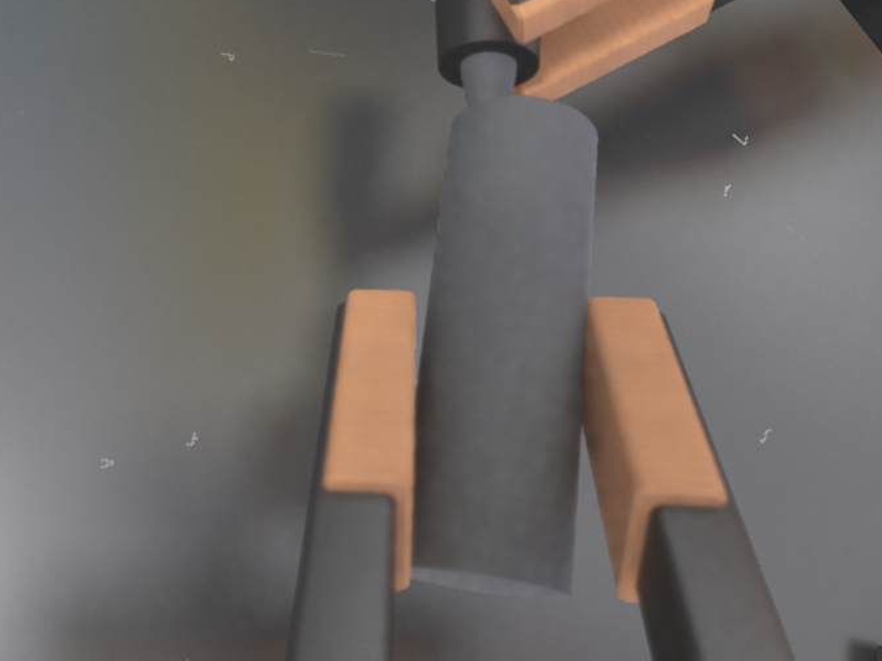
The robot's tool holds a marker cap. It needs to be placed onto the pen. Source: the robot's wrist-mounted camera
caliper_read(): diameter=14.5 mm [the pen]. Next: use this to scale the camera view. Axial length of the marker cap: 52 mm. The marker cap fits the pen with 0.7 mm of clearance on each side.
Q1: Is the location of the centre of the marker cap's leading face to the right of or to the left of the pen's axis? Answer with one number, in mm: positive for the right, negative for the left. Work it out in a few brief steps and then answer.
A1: Leading end at (523, 133), pen at (488, 130)
Gap along the axis ≈ 1.2 mm
Pushed straight on, it lands at (523, 124)
Its miss has a component of 34.4 px to the right
Scale that way ≈ 8.14 px/mm
Offset = 34.4 / 8.14 = 4.2 mm
Answer: 4.2

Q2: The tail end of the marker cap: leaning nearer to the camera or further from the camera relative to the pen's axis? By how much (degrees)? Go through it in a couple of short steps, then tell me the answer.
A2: If it were straight, the marker cap would be seen about 64° from end-on
It's seen about 59° from end-on
Its tail end leans 64 - 59 = 5° nearer to the camera, so its leading end points further from the camera
Answer: 5 deg nearer

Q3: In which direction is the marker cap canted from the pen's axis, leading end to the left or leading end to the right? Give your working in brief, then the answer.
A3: Leading end at (523, 133)
50 mm back along its center line: (483, 560)
If it were straight, that would be at (531, 567)
The difference has a component of 48.7 px to the left
At about 9.9 px/mm, that's 48.7 / 9.9 = 4.9 mm
Its tail end leans asin(4.9 / 50) = 6° that way, so its leading end points to the right
Answer: Right

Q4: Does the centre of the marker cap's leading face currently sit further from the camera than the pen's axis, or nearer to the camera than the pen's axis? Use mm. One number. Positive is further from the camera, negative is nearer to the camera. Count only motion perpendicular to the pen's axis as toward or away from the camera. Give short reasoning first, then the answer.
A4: Leading end at (523, 133), pen at (488, 130)
Gap along the axis ≈ 1.2 mm
Pushed straight on, it lands at (523, 124)
Its miss has a component of 4.7 px nearer to the camera
Scale that way ≈ 3.59 px/mm
Offset = 4.7 / 3.59 = 1.3 mm
Answer: -1.3

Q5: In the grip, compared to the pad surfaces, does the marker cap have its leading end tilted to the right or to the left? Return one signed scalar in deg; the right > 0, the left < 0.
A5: 6

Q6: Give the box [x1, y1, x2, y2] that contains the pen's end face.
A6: [471, 122, 506, 137]

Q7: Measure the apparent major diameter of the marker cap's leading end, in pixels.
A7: 146

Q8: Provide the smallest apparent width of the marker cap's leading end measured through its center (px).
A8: 74

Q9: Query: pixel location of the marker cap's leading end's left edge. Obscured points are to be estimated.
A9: (451, 129)

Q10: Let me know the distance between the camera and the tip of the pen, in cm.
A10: 12.3 cm
